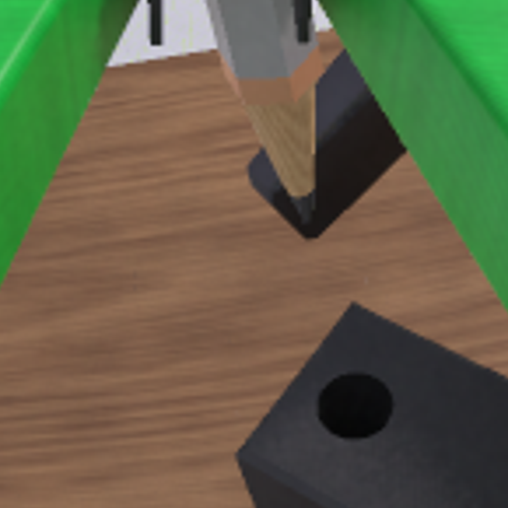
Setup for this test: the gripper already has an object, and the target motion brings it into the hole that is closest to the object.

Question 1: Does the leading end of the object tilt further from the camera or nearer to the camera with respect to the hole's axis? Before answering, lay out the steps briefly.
If it were straight, the object would be seen about 35° from end-on
It's seen about 39° from end-on
Its tail end leans 39 - 35 = 4° further from the camera, so its leading end points nearer to the camera
Answer: nearer

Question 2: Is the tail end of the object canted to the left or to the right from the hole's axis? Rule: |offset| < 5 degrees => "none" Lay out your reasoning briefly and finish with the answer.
Leading end at (307, 219)
30 mm back along its center line: (264, 31)
If it were straight, that would be at (277, 43)
The difference has a component of 10.9 px to the left
At about 10.23 px/mm, that's 10.9 / 10.23 = 1.1 mm
Its tail end leans asin(1.1 / 30) = 2° that way, so its leading end points to the right
Answer: none

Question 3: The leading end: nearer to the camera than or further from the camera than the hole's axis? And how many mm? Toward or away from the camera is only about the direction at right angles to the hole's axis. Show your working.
Leading end at (307, 219), hole at (354, 405)
Gap along the axis ≈ 51.8 mm
Pushed straight in, it lands at (343, 415)
Its miss has a component of 7.4 px nearer to the camera
Scale that way ≈ 5.9 px/mm
Offset = 7.4 / 5.9 = 1.3 mm
Answer: nearer, 1.3 mm

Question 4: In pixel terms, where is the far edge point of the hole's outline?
(349, 373)

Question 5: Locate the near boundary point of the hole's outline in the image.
(361, 439)
